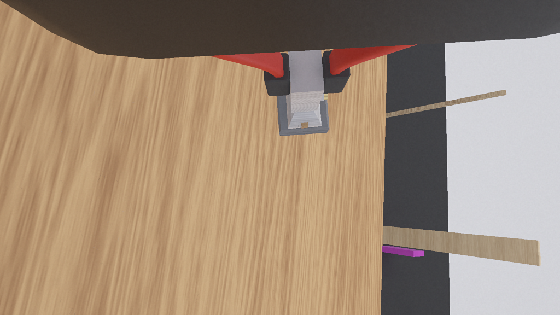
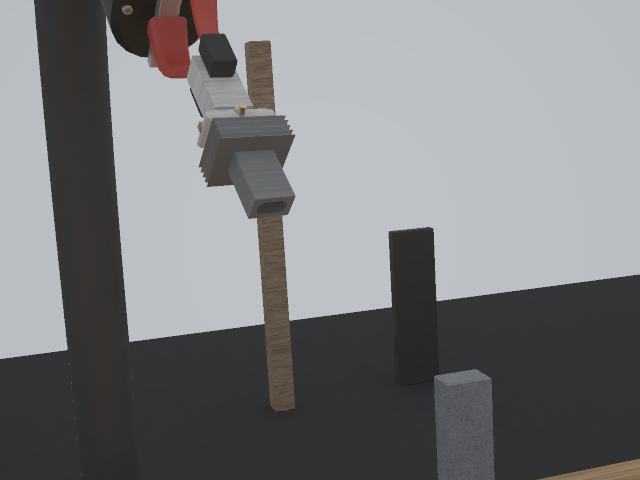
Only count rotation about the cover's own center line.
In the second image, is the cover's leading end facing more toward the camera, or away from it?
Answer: Toward
